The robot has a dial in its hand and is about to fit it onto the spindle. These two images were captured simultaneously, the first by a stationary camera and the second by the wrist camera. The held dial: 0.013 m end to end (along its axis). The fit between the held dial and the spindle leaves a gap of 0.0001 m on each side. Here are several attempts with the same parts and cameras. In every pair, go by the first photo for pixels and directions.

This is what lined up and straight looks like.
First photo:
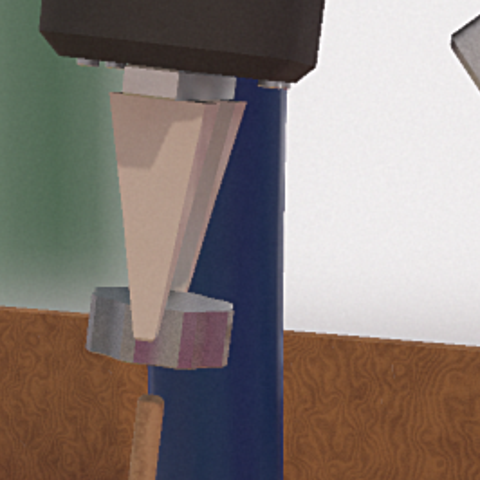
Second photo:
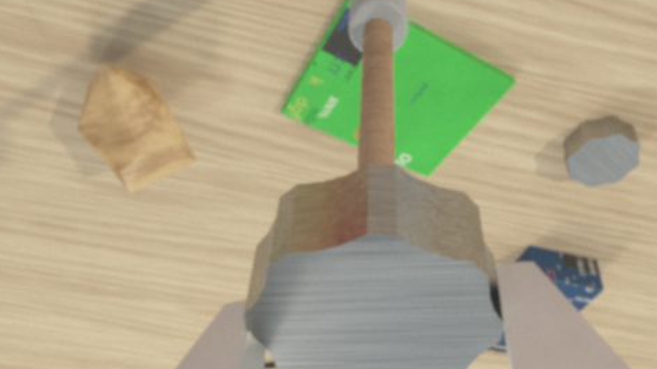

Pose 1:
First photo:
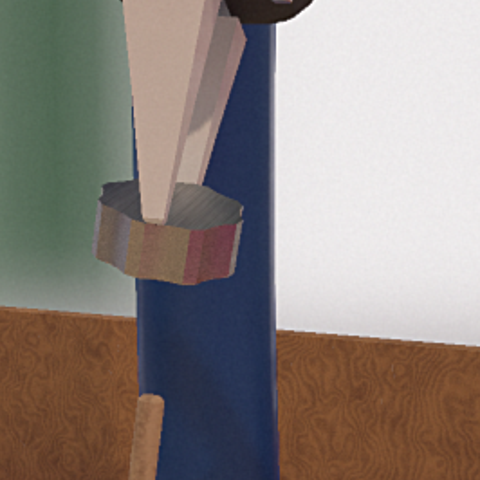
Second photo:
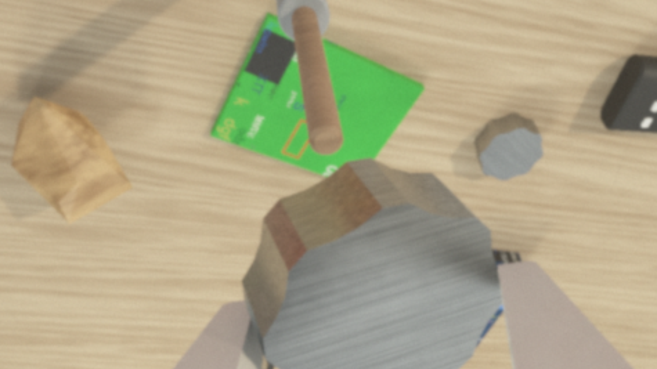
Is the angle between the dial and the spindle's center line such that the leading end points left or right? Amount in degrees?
1° left

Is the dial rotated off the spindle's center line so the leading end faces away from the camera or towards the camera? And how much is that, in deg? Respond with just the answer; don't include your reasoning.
14° away

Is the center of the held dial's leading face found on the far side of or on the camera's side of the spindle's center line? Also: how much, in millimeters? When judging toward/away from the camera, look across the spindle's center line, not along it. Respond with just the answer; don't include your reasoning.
1 mm to the camera's side

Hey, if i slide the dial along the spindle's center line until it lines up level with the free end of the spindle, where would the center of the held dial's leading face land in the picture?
(147, 396)

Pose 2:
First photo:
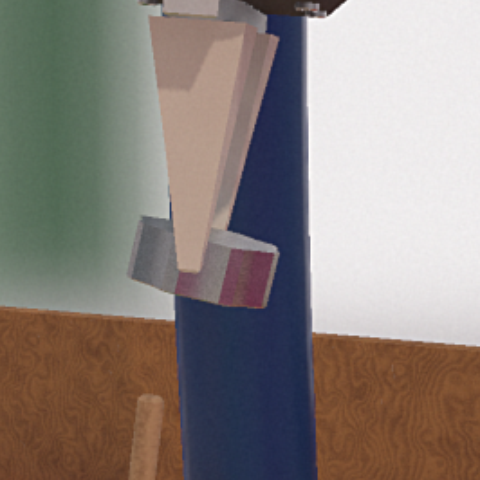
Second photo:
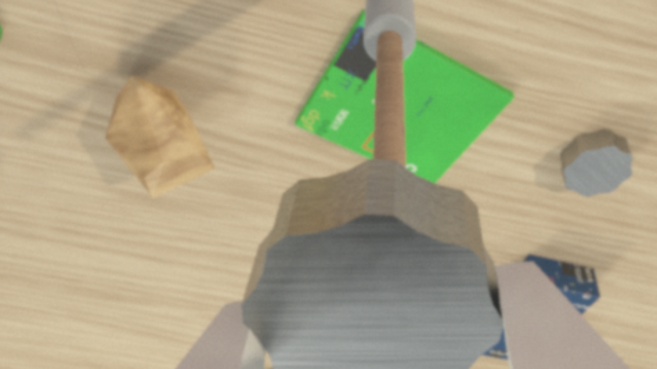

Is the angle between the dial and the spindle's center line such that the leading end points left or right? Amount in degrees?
6° left

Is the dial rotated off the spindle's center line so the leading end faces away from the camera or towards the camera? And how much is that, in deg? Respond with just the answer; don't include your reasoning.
1° away

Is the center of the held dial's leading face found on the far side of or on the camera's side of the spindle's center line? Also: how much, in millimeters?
0 mm

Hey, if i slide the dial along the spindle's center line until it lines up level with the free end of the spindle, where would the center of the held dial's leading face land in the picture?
(182, 400)

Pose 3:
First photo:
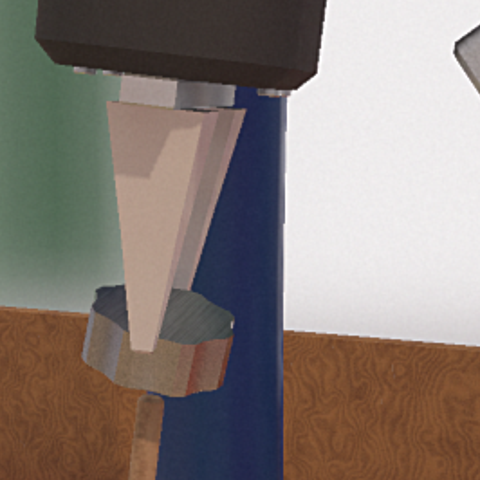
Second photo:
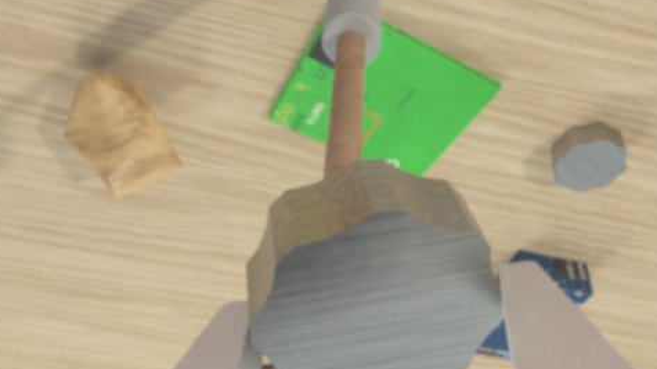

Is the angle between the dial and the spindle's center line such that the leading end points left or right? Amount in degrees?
5° left

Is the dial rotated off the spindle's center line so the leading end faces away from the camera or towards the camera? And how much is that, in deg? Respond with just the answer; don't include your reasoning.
14° away

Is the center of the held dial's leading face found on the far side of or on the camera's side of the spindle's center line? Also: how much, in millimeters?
4 mm to the camera's side

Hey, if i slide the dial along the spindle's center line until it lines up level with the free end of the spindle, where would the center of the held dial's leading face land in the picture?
(148, 399)

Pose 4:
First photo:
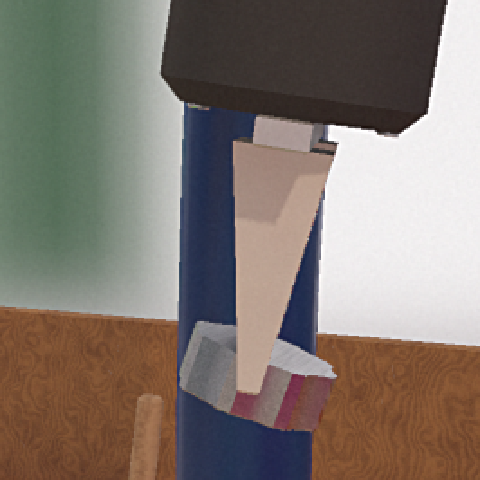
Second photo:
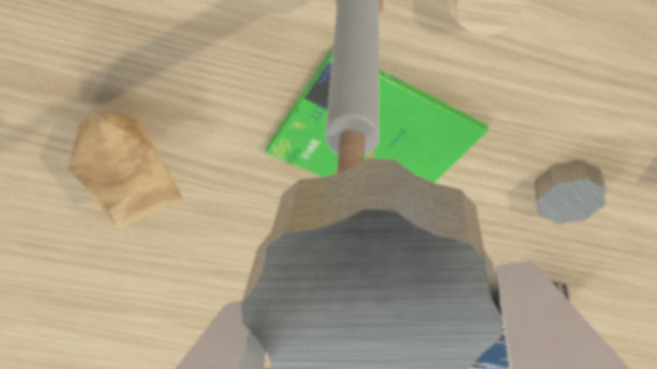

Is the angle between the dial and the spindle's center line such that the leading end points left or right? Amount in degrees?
12° left

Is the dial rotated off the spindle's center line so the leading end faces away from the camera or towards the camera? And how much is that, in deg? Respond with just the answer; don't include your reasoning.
2° away

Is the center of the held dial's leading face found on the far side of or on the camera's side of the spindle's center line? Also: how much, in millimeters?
12 mm to the camera's side

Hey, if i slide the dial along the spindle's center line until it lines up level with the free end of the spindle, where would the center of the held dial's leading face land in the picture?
(245, 419)
